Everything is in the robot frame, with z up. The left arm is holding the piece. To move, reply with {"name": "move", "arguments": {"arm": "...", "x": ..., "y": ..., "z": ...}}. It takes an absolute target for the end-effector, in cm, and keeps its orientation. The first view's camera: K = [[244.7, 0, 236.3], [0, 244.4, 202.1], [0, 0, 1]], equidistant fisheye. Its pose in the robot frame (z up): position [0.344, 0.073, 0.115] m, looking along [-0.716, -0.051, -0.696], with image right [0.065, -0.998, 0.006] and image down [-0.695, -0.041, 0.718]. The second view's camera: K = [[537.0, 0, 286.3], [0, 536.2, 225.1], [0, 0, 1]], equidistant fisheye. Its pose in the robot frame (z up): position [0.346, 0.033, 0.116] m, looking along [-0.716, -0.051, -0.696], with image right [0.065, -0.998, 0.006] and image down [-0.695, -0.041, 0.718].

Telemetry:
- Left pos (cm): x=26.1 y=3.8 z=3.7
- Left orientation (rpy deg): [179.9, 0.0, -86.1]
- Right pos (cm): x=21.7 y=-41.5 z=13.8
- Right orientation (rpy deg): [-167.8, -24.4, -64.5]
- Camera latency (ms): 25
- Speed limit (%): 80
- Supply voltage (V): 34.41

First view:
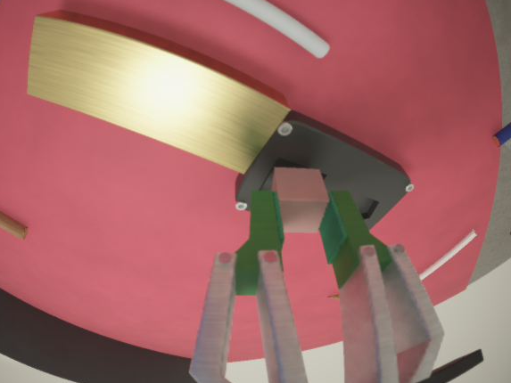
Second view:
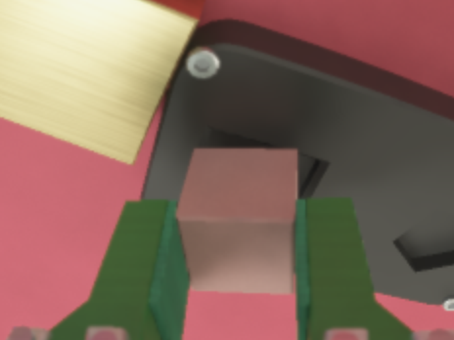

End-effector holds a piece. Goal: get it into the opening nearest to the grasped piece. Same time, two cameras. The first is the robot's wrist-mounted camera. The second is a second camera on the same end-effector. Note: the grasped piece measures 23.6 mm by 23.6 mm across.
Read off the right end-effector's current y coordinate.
-41.5 cm
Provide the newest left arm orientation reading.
[179.9, 0.0, -86.1]
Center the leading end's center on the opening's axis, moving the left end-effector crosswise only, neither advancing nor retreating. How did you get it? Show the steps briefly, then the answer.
Now at x=26.1 y=3.8 z=3.7
Move by x=-0.5 y=0.0 z=0.0
x: 26.1 - 0.5 = 25.6
y: 3.8 + 0.0 = 3.8
z: 3.7 + 0.0 = 3.7
Answer: {"name": "move", "arguments": {"arm": "left", "x": 25.6, "y": 3.8, "z": 3.7}}
